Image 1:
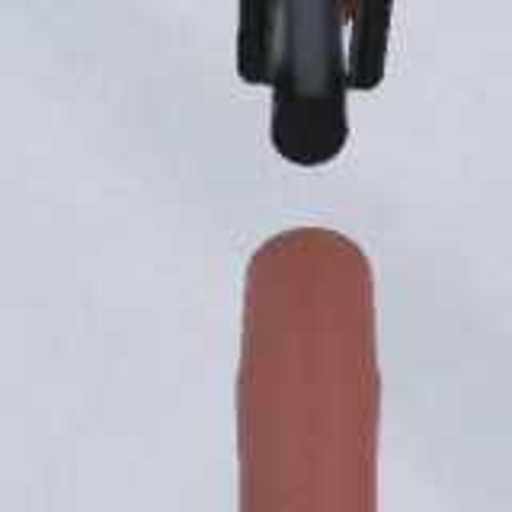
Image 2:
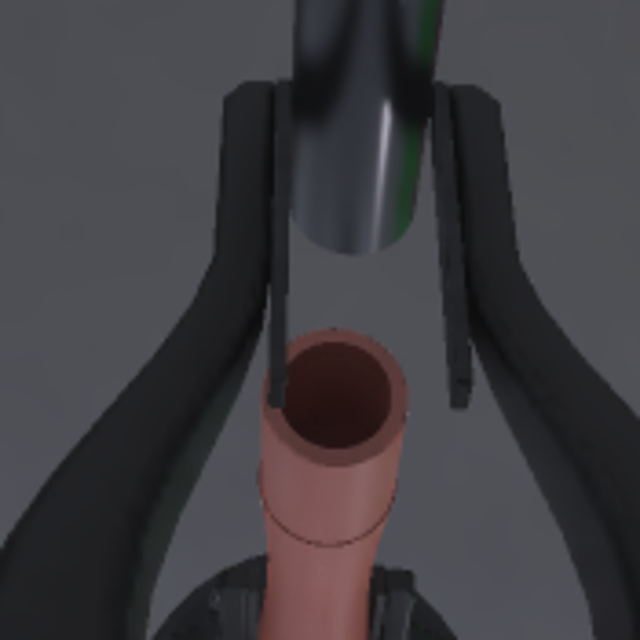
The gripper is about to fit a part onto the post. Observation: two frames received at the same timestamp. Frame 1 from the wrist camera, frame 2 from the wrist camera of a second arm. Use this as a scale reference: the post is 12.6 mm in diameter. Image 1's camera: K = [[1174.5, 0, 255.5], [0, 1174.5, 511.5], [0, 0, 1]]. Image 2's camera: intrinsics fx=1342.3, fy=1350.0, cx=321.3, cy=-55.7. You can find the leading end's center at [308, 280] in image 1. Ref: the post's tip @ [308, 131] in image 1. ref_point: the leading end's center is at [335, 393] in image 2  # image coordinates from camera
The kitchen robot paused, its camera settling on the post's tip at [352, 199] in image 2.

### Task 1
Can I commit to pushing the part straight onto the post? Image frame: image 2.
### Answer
Yes. It's lined up and straight, so push it straight on.
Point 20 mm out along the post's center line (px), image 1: [308, 199]
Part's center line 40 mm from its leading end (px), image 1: [307, 490]
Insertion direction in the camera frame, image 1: [0.03, -0.73, 0.68]
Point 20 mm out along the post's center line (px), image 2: [342, 306]
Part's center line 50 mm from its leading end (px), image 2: [320, 557]
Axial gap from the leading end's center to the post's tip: 40.0 mm
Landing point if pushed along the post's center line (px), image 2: [352, 199]
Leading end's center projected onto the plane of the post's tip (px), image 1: [309, 131]
